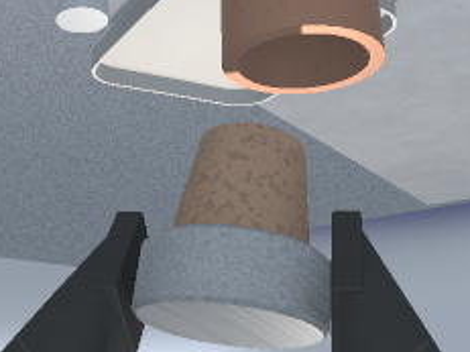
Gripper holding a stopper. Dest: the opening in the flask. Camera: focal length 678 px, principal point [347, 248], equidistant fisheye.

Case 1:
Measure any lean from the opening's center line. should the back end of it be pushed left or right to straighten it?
right
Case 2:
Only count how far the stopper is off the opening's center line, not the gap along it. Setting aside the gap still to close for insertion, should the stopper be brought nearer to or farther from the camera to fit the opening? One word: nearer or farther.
nearer
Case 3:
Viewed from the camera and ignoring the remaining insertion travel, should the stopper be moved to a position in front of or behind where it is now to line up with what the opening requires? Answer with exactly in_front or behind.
in_front
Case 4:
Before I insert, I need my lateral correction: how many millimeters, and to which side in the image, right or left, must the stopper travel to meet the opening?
12 mm, right
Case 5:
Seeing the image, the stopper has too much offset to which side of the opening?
The left
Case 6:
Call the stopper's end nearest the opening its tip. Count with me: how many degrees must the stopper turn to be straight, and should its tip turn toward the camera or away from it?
10.8 degrees, toward the camera.
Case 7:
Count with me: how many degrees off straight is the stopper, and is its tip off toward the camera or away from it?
10.8 degrees, away from the camera.
